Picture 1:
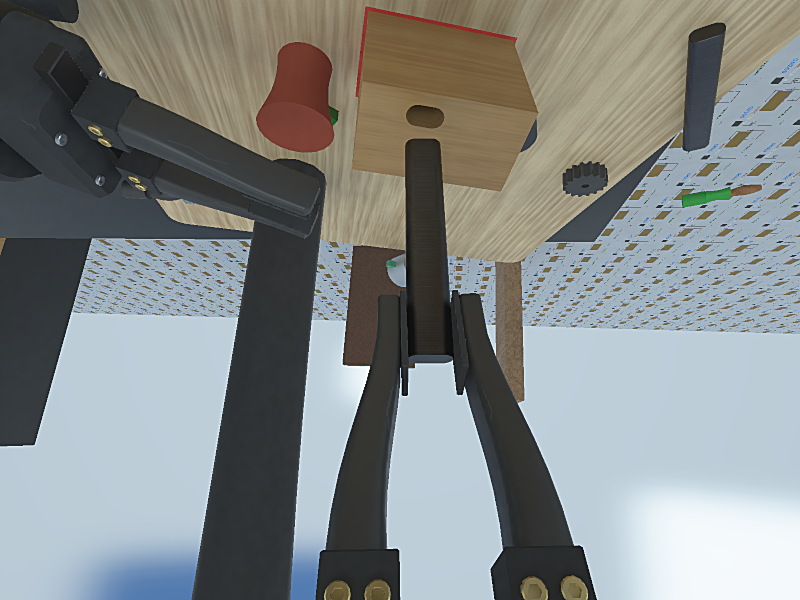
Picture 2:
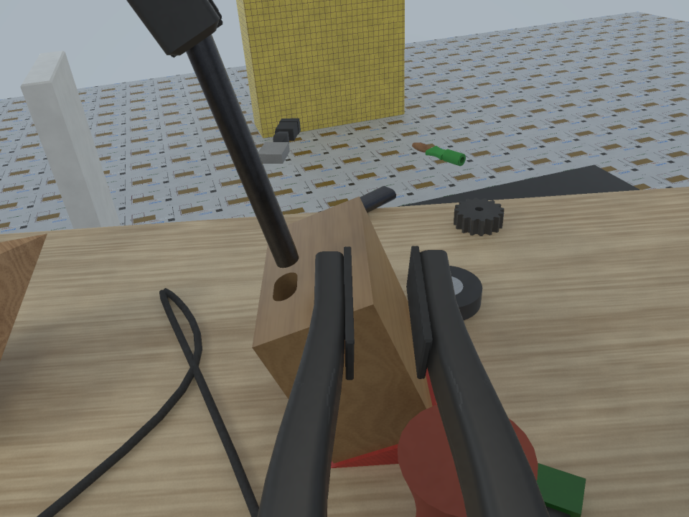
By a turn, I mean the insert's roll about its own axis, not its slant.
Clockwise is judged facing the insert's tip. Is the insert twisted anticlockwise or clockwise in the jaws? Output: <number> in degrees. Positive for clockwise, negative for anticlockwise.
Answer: +1

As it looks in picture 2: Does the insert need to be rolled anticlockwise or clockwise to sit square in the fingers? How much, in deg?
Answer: Clockwise, 1°

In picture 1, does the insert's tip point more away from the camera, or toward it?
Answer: Away
